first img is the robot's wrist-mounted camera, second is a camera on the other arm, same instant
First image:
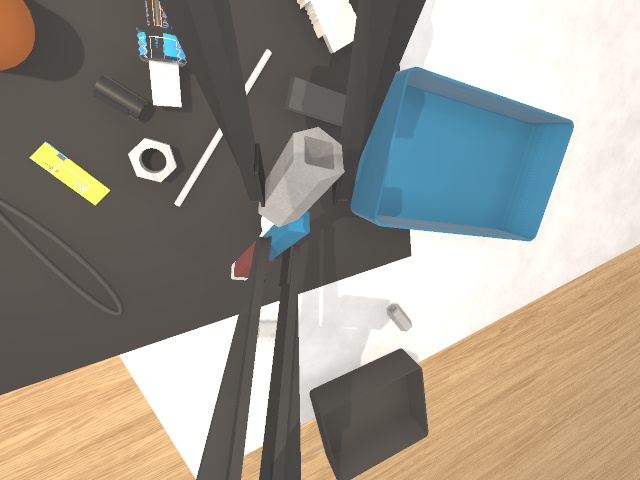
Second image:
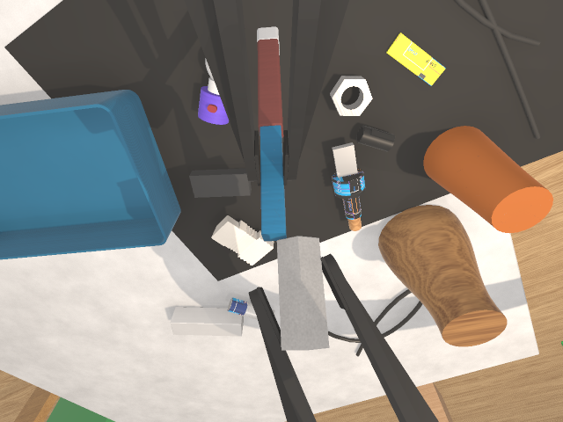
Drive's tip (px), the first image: (299, 220)
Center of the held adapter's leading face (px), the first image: (278, 205)
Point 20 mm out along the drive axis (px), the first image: (319, 203)
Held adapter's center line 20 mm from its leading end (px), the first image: (296, 182)
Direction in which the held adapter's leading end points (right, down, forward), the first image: [-0.42, 0.32, 0.85]
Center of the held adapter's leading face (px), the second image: (297, 241)
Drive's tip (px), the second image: (274, 237)
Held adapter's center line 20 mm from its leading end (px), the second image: (301, 292)
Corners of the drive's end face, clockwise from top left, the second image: (261, 234), (285, 232), (286, 240), (263, 241)
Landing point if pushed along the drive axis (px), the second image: (297, 239)
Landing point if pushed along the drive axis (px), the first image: (278, 206)
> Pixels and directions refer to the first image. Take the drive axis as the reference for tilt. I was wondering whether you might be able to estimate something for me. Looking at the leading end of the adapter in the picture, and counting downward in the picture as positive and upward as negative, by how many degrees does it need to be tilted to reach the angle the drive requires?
-3°
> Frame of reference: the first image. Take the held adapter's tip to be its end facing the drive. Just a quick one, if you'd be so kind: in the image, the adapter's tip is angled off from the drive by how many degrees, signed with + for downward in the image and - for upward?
+3°
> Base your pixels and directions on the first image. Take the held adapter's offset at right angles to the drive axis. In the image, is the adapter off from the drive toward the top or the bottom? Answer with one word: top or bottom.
top
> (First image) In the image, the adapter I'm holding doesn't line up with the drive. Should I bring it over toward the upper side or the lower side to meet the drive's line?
lower
